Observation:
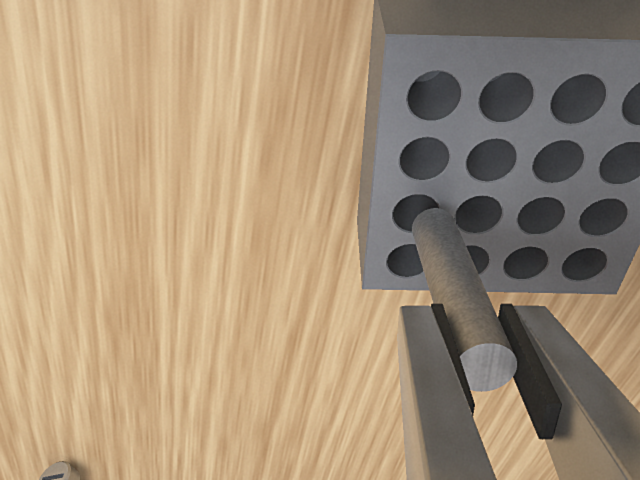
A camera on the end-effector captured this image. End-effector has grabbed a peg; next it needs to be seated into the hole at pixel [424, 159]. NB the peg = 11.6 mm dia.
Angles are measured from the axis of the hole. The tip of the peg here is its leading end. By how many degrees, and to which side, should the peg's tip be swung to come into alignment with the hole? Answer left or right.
3 degrees, right
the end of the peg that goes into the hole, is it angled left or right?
left
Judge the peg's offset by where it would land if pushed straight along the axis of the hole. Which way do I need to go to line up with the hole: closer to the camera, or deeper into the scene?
Closer to the camera.
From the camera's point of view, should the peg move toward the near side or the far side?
Toward the near side.
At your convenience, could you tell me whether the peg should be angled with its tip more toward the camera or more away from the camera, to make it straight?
Toward
